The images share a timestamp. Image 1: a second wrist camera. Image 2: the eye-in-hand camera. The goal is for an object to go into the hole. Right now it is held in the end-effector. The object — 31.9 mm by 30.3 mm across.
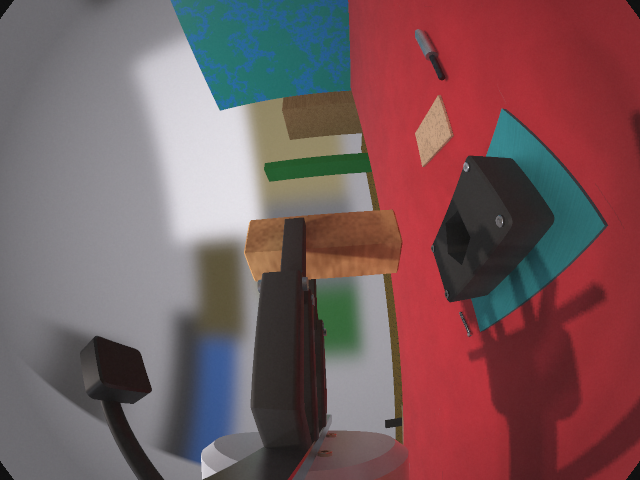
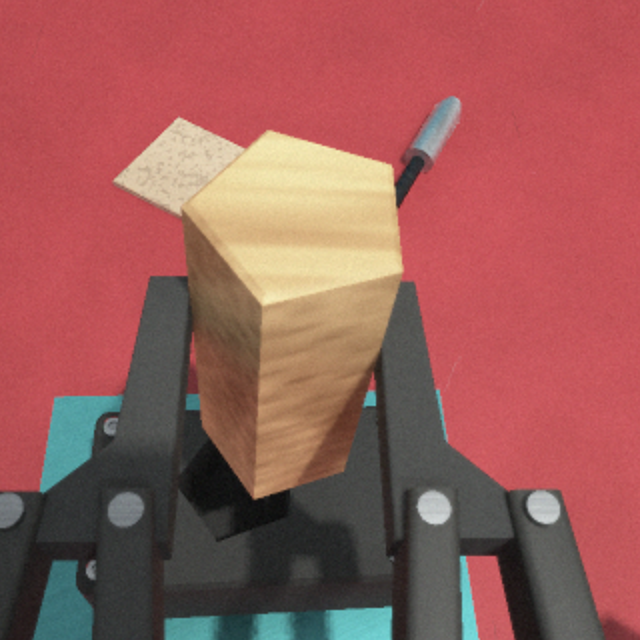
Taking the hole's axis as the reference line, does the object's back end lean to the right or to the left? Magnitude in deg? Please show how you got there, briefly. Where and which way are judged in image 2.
Tip at [279, 429]
50 mm back along its center line: [292, 303]
If it were straight, that would be at [288, 304]
The difference has a component of 4.6 px to the right
At about 6.06 px/mm, that's 4.6 / 6.06 = 0.8 mm
Its back end leans asin(0.8 / 50) = 1° that way, so its tip points to the left
Answer: 1° right

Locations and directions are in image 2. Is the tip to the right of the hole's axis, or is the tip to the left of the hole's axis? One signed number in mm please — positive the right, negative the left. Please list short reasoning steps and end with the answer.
Tip at [279, 429], hole at [238, 480]
Gap along the axis ≈ 42.8 mm
Pushed straight in, it lands at [275, 496]
Its miss has a component of 37.0 px to the right
Scale that way ≈ 3.78 px/mm
Offset = 37.0 / 3.78 = 9.8 mm
Answer: 9.8

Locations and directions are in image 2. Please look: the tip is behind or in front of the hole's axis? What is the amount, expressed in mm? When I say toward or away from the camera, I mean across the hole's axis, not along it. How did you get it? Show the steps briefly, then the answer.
Image 2: tip at [279, 429], hole at [238, 480]
Image 1: tip at [394, 240], hole at [456, 238]
Let g be the gap along the axis, d the offset away from image 2's camera, and s the offset to the right in image 2
s ≈ 9.8 mm
In image 2 it looks 9.9 mm out along the axis: 0.35 g + 0.94 d - 0.06 s = 9.9
In image 1 it looks 32.5 mm out along the axis: 0.88 g + 0.26 d - 0.4 s = 32.5
Solving: g = 42.8 mm, d = -4.8 mm
Answer: 4.8 mm in front
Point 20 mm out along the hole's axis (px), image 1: [427, 240]
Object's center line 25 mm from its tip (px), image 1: [347, 244]
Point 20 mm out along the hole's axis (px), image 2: [237, 450]
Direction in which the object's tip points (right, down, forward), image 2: [-0.11, 0.58, 0.81]
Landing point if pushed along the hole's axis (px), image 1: [464, 234]

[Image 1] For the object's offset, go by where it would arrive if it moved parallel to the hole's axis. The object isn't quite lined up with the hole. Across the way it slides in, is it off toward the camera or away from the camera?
toward
